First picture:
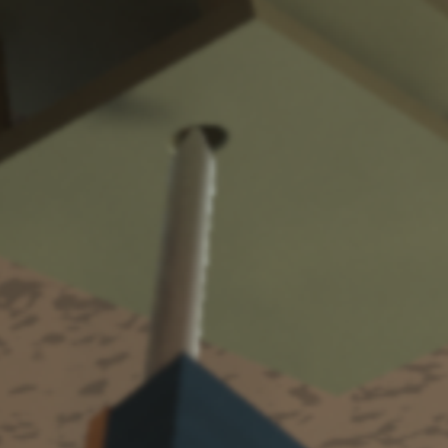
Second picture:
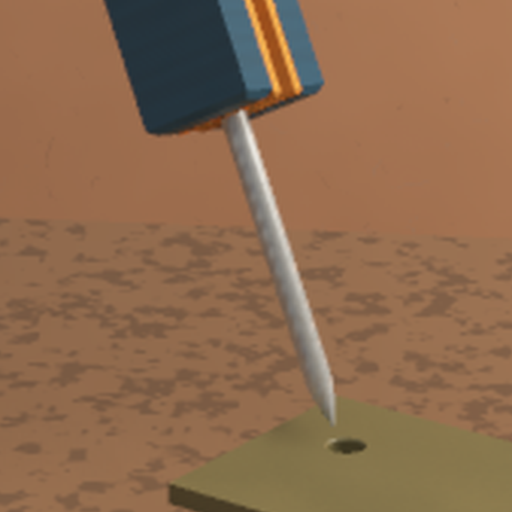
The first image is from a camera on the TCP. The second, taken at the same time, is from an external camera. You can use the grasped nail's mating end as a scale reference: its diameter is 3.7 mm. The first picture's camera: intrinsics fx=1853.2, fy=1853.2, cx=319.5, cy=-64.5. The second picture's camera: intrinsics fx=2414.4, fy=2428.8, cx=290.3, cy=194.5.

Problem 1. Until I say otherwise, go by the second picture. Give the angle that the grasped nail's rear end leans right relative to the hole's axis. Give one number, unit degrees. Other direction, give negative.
-19
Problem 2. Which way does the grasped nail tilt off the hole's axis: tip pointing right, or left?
right
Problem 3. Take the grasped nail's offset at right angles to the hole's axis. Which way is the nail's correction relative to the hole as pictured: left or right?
Right
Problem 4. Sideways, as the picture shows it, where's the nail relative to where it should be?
Too far left
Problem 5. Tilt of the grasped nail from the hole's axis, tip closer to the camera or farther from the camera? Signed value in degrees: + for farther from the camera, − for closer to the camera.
-21
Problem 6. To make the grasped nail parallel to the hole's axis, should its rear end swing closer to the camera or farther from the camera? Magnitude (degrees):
21 degrees closer
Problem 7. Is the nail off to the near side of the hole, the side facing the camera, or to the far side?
far
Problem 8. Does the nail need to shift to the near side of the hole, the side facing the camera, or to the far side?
near
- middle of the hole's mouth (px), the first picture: (198, 141)
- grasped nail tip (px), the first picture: (196, 128)
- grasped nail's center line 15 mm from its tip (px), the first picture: (185, 231)
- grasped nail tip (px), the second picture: (333, 425)
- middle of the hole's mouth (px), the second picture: (345, 445)
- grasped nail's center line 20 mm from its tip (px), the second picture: (288, 285)
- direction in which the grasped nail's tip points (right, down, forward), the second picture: [0.31, 0.95, -0.09]
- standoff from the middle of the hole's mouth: 1 mm
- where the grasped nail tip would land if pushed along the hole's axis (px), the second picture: (333, 434)
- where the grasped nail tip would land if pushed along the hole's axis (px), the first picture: (194, 116)
